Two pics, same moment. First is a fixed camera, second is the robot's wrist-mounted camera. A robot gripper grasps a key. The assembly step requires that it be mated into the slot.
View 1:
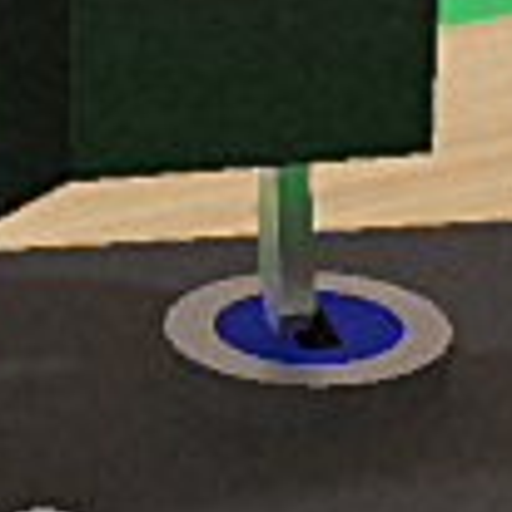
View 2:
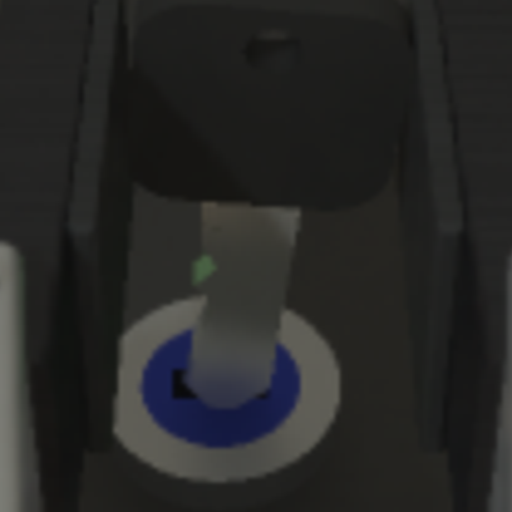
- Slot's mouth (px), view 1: (309, 326)
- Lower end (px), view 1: (287, 324)
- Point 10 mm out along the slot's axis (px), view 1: (312, 196)
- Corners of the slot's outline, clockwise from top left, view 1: (274, 306), (316, 303), (345, 347), (301, 351)
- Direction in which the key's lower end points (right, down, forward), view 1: [-0.08, 0.83, 0.55]
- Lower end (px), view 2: (221, 395)
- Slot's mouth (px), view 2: (220, 383)
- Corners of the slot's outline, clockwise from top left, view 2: (173, 369), (268, 369), (268, 398), (172, 398)
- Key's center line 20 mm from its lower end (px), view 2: (244, 235)
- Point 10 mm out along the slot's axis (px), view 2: (219, 299)
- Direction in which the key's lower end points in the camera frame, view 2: [-0.10, 0.76, 0.64]
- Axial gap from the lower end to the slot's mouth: 0.4 mm
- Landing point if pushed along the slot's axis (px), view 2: (221, 398)
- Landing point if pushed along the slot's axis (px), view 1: (287, 328)
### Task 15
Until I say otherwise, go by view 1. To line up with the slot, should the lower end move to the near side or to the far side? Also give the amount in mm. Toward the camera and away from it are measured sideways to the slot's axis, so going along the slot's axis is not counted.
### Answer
0.5 mm to the far side
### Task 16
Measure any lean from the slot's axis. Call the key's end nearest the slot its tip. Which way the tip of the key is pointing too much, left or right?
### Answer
It points too much to the right.
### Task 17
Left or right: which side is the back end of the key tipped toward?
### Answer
Left
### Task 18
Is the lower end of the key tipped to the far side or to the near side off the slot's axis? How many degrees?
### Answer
7° to the far side
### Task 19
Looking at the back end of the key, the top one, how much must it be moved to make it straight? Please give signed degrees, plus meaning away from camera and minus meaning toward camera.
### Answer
+7°
